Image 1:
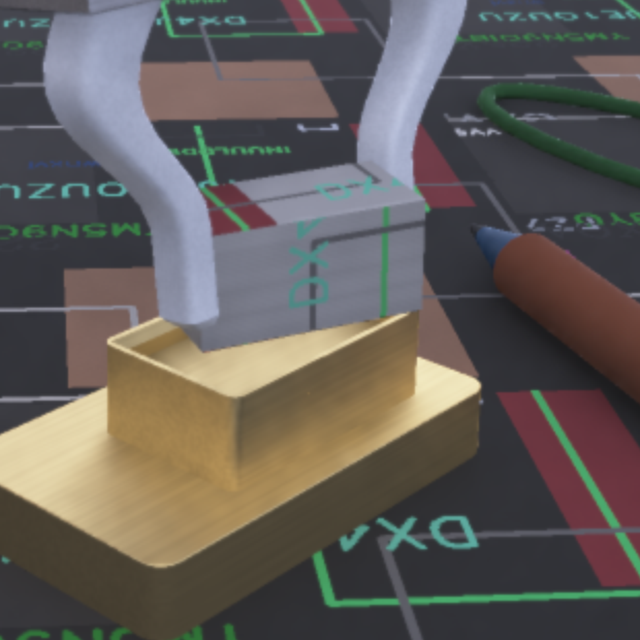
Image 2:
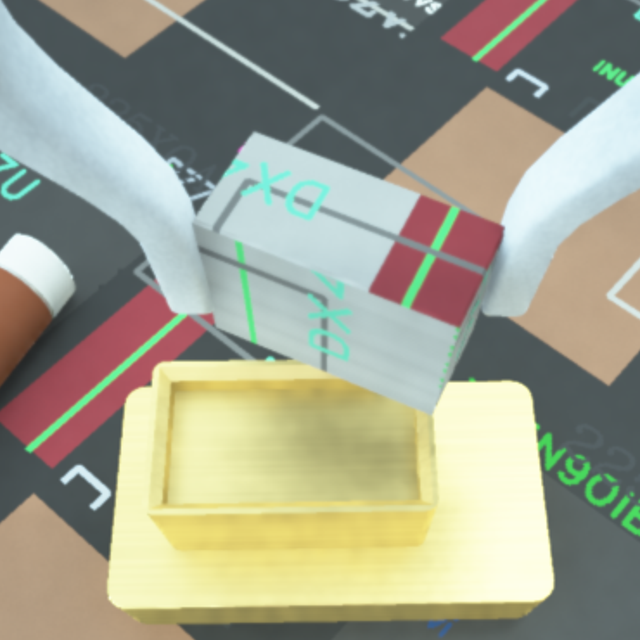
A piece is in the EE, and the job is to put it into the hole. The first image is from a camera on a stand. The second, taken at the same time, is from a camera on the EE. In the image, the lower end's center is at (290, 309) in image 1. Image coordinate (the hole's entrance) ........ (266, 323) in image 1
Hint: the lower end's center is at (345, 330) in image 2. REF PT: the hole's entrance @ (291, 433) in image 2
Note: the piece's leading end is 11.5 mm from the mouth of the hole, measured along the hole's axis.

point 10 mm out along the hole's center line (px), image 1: (268, 277)
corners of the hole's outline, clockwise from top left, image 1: (124, 341), (295, 267), (402, 306), (233, 388)
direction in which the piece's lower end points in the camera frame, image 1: [0.02, 0.94, 0.33]
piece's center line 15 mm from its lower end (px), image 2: (349, 265)
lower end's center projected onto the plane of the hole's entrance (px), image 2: (345, 369)
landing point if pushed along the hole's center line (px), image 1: (288, 364)
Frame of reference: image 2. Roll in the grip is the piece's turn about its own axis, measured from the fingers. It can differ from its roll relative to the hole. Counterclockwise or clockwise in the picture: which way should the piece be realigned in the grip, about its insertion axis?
counterclockwise
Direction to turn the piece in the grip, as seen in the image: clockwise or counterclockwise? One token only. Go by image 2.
counterclockwise
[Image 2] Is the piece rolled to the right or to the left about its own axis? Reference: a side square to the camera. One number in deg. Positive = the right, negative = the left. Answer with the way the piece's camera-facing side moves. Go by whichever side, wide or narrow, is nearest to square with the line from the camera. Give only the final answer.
-22
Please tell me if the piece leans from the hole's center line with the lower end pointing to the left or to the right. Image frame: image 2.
left
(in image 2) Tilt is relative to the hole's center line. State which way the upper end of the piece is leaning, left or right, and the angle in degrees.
Right, 2 degrees
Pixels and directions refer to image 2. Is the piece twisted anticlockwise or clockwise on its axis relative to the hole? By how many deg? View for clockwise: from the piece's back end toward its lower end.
25° clockwise
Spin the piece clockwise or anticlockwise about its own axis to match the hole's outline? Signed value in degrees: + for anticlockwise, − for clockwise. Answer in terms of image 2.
+25
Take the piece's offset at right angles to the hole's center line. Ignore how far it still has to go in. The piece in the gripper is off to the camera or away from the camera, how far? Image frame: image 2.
Away from the camera, 14.5 mm.
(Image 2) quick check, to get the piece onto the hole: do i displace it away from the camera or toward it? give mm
toward the camera, 14.5 mm
